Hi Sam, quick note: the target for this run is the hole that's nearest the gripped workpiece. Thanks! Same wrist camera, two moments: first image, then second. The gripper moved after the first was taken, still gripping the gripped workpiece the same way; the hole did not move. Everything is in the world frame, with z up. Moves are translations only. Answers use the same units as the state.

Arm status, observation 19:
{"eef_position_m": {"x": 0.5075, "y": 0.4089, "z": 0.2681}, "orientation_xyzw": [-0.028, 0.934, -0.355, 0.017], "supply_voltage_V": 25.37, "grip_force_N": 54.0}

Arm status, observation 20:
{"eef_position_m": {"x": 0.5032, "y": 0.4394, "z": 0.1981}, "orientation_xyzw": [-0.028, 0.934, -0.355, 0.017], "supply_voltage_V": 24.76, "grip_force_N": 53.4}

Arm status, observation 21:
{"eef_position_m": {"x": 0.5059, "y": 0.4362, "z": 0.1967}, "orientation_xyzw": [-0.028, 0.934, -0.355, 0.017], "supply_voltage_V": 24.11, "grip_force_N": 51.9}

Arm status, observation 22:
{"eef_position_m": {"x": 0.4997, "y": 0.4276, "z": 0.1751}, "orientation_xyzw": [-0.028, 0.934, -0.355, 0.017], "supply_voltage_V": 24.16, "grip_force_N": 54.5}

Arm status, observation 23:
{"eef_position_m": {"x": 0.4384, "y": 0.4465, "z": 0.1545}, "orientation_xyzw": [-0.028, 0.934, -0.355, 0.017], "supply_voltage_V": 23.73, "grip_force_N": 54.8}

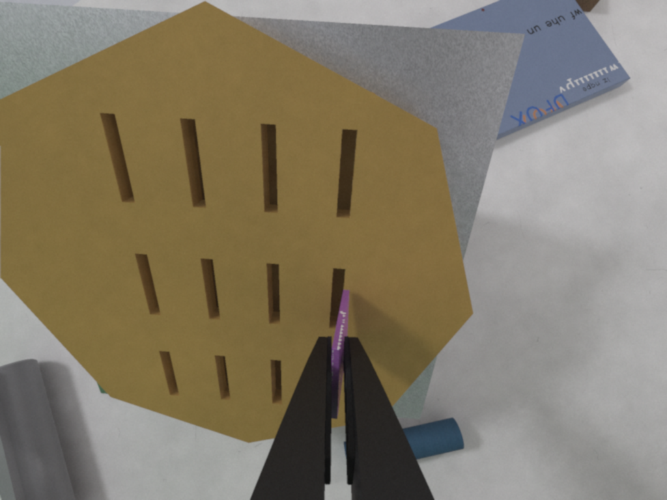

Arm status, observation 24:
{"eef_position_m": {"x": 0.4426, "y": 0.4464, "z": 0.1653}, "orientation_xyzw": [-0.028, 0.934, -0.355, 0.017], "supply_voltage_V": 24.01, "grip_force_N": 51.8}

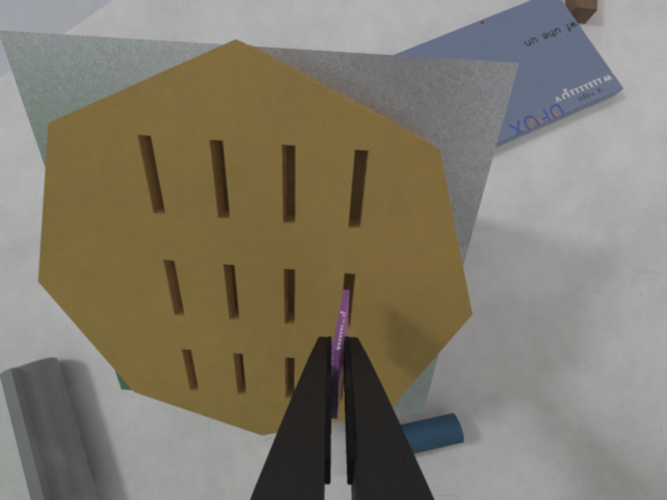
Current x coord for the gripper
0.4426 m
